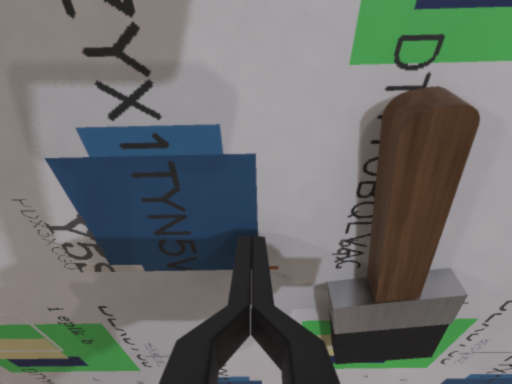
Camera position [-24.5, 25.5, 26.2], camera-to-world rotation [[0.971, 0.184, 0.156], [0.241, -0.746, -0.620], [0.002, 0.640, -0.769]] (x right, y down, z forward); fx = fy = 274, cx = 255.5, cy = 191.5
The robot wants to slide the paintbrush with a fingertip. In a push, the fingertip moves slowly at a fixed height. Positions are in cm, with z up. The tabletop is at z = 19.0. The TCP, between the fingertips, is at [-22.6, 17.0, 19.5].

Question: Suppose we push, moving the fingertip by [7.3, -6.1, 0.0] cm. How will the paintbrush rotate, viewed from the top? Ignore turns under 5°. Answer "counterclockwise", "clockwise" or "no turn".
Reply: counterclockwise

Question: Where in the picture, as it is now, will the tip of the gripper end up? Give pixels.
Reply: [350, 338]
